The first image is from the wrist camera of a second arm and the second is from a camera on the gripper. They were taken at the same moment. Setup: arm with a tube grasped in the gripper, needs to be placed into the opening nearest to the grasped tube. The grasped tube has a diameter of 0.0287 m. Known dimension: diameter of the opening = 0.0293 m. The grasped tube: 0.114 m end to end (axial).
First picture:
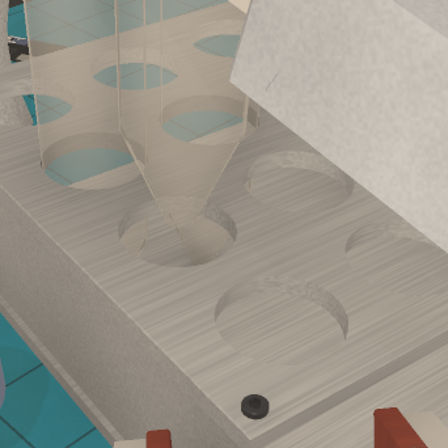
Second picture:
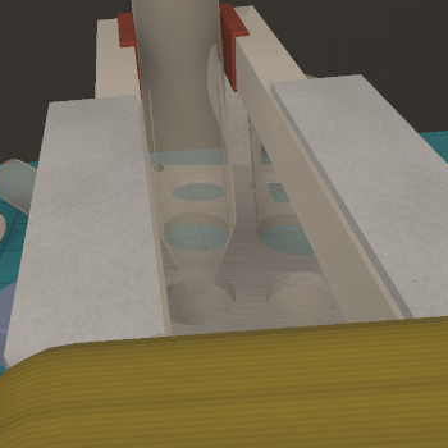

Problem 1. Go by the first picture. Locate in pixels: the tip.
[179, 219]
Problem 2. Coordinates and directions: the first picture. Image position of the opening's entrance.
[177, 230]
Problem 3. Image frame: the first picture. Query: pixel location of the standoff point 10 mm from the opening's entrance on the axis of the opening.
[178, 195]
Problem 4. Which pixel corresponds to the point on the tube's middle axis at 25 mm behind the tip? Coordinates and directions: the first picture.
[182, 127]
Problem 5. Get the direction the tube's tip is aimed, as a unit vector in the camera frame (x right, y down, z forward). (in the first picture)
[0.00, 0.69, 0.73]
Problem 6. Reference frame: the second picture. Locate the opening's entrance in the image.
[192, 293]
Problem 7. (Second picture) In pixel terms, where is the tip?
[200, 288]
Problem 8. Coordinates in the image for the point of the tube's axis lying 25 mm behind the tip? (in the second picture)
[194, 220]
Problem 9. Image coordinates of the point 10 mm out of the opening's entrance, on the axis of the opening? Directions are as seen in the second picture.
[189, 266]
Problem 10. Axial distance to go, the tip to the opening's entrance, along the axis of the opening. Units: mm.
0.4 mm
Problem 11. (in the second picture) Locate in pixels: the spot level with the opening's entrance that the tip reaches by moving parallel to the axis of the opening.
[200, 289]
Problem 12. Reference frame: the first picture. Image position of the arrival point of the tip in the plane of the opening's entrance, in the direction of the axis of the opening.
[179, 221]
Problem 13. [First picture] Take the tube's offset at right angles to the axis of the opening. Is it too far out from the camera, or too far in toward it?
Too far out from the camera, 3.7 mm.
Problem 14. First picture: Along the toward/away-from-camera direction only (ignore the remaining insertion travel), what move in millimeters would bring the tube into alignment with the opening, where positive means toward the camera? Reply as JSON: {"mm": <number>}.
{"mm": 3.7}
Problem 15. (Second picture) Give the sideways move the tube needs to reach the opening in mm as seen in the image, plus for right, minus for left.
-2.9 mm
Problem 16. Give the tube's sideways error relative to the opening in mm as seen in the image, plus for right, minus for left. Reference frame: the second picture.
+2.9 mm
